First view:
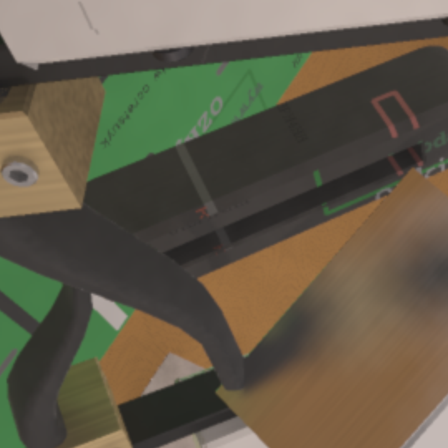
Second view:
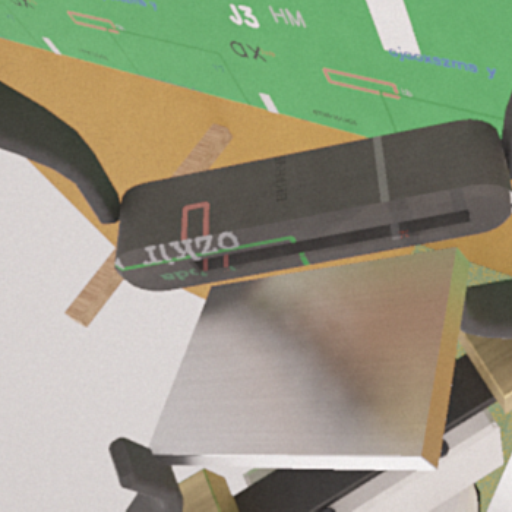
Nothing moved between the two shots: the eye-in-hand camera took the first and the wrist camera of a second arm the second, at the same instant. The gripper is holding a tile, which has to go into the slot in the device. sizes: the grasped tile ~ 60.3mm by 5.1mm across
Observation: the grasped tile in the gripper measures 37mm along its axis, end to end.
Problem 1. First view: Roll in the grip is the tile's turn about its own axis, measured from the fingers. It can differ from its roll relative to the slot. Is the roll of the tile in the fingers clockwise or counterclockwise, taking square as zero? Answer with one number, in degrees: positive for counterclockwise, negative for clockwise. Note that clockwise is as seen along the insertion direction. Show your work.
Across its leading end, its midline runs from (221, 392) to (415, 171)
Square in the fingers, that would run from (203, 383) to (423, 190)
So it's rolled about 17° counterclockwise
Answer: 17

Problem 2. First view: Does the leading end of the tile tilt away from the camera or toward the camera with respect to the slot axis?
toward

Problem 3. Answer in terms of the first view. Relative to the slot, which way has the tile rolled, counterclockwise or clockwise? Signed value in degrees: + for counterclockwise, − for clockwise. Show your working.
Across its leading end, its midline runs from (221, 392) to (415, 171)
Matched to the slot, that would run from (199, 378) to (423, 196)
So it's rolled about 22° counterclockwise
Answer: 22

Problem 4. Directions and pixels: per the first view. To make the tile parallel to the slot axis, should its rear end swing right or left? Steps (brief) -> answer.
Leading end at (318, 282)
30 mm back along its center line: (420, 378)
If it were straight, that would be at (381, 397)
The difference has a component of 43.5 px right
At about 5.27 px/mm, that's 43.5 / 5.27 = 8.3 mm
Its rear end leans asin(8.3 / 30) = 16° that way, so its leading end points left
Answer: left

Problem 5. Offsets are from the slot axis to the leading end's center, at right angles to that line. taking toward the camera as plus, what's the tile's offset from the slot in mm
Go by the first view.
-9.2 mm

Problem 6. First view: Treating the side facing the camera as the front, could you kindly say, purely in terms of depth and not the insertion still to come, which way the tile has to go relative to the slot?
Toward the front
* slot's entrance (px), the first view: (289, 211)
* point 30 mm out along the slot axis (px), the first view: (351, 321)
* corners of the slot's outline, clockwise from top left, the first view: (139, 264), (422, 144), (424, 162), (149, 281)
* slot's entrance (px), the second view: (331, 243)
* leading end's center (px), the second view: (328, 274)
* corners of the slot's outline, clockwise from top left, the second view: (192, 262), (469, 210), (471, 224), (202, 273)
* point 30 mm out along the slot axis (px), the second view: (341, 377)
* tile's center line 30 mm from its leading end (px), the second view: (286, 422)
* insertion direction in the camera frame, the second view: [-0.10, -0.81, 0.58]
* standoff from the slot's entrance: 12.3 mm
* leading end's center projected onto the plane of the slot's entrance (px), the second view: (324, 221)
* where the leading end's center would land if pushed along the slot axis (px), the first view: (294, 240)

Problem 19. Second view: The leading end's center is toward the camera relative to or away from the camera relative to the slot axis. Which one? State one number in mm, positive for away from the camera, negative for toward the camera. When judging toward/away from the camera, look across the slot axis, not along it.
-9.3

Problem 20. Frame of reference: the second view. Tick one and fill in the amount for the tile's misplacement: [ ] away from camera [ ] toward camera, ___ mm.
Toward camera, 9.3 mm
